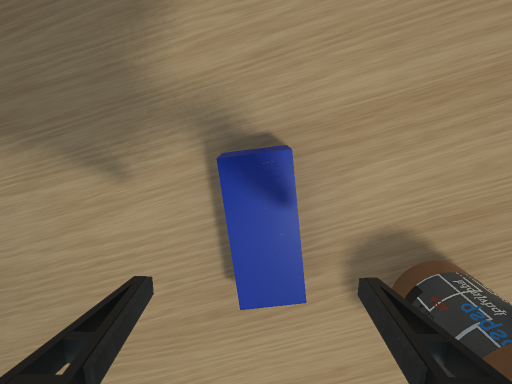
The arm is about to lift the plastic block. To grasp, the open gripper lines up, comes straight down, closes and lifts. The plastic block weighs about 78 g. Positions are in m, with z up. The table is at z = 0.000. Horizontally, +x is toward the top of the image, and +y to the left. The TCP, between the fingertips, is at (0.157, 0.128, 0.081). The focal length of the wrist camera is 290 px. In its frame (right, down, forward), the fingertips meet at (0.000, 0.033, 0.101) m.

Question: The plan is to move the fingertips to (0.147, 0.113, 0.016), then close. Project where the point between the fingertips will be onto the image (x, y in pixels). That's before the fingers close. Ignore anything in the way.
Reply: (281, 239)

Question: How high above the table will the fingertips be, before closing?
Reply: 0.016 m

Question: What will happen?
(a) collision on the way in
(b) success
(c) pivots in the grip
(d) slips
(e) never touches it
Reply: b

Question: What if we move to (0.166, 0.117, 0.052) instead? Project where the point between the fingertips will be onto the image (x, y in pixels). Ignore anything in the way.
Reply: (279, 229)

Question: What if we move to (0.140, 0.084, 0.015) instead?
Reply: (331, 248)
